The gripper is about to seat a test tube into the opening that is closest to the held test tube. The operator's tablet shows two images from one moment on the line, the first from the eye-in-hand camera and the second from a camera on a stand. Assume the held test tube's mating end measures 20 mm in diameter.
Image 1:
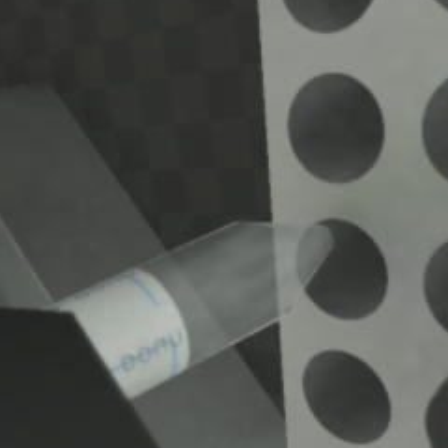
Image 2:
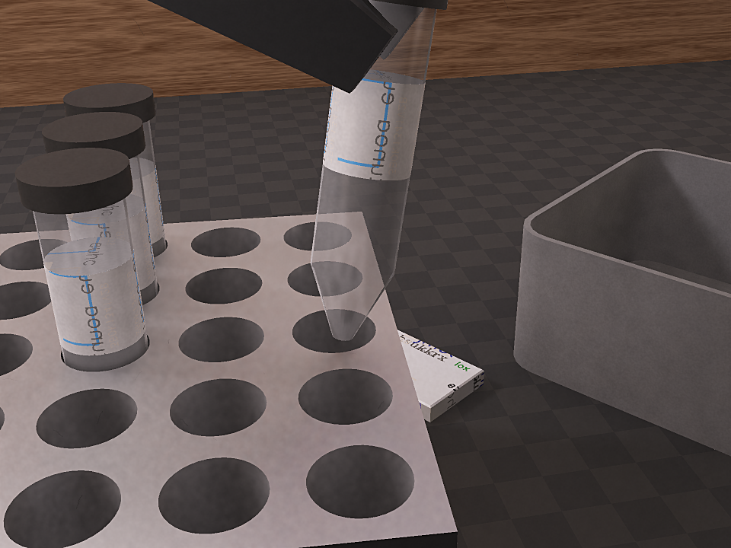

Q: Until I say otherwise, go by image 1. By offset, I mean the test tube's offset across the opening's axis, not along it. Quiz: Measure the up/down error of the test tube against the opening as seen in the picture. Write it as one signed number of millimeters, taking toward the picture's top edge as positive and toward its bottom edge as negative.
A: +7 mm
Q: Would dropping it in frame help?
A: Yes
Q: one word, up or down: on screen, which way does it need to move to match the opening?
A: down
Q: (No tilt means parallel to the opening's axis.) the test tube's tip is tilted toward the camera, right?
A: yes
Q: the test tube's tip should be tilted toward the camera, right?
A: no
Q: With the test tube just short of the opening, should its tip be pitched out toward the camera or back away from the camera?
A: Back away from the camera
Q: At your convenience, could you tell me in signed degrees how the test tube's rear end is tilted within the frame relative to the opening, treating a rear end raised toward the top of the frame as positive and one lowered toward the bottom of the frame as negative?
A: -1.7°
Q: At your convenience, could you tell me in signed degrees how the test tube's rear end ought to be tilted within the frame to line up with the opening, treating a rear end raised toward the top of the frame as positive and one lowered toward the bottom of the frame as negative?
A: +1.7°
